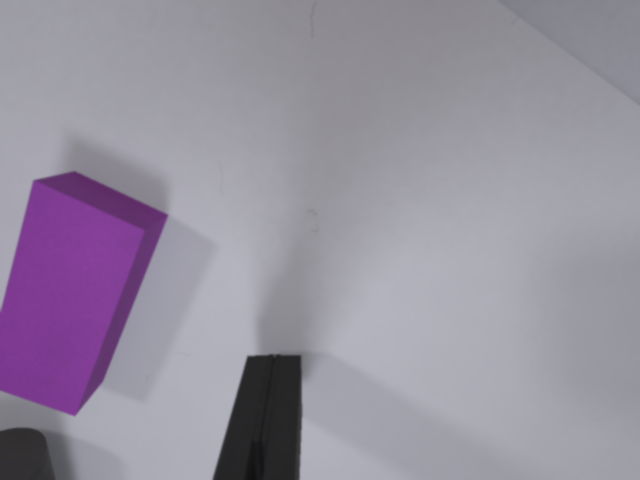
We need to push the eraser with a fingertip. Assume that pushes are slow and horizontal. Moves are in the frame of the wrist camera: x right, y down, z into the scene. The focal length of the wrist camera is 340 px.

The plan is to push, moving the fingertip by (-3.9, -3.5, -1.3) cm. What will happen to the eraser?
It slides, and turns counterclockwise by about 30° (seen from above).

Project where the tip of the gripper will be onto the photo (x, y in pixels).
(96, 253)
